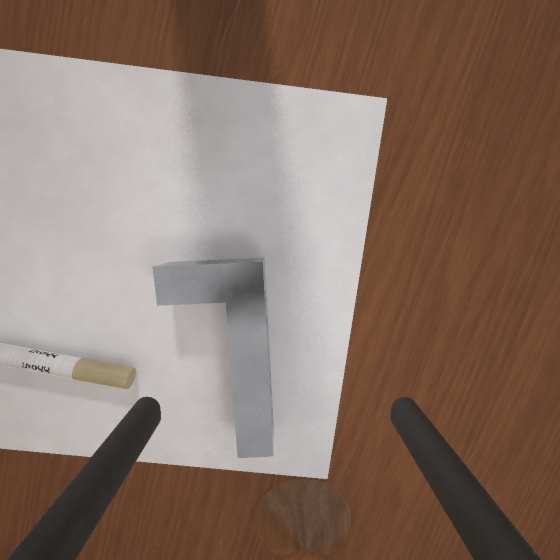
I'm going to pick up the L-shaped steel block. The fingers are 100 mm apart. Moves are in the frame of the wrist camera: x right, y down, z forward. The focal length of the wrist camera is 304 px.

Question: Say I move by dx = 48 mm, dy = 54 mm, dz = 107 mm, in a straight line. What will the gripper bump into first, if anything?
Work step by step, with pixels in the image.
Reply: Path of the gripper's tip: (276, 412) to (339, 422)
Height above the table: 107 mm to 11 mm
After 104 mm, a finger hits the L-shaped steel block at (251, 412).
Answer: The L-shaped steel block

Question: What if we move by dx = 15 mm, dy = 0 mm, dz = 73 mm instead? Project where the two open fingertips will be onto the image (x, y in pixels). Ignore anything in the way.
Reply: (225, 365) and (373, 365)

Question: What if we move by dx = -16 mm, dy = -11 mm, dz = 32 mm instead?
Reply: (154, 366) and (340, 367)

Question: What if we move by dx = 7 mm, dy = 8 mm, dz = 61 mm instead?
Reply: (209, 382) and (366, 383)

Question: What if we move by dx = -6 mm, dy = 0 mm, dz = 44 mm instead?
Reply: (180, 379) and (353, 379)
